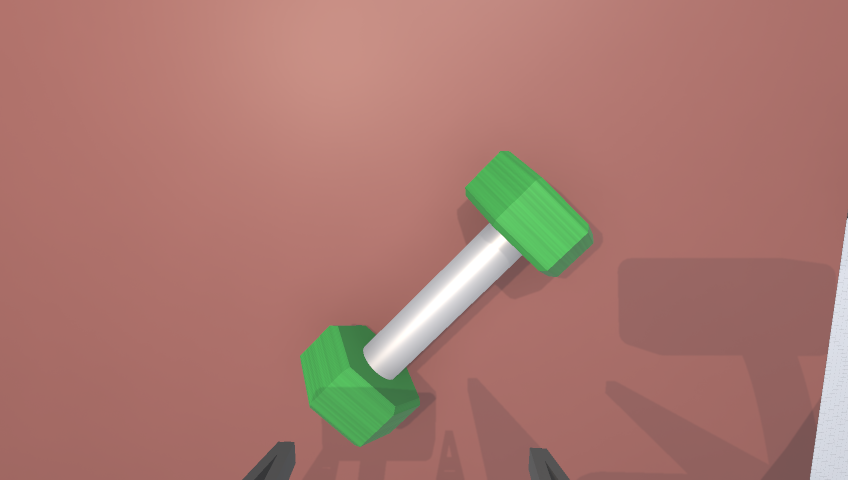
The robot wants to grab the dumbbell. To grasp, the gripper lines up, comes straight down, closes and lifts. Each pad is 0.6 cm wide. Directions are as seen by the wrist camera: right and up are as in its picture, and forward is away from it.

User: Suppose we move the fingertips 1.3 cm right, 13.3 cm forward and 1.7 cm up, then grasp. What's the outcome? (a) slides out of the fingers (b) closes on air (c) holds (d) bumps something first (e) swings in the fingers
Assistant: a

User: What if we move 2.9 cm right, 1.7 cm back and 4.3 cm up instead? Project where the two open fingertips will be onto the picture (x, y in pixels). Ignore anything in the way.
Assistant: [405, 288] and [678, 293]

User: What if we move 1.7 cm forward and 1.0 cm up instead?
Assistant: [310, 392] and [516, 396]

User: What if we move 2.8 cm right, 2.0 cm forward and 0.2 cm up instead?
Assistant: [407, 415] and [610, 419]

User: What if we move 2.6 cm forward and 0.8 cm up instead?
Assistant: [317, 390] and [511, 395]

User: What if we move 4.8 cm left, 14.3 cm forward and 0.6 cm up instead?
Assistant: [276, 328] and [383, 330]
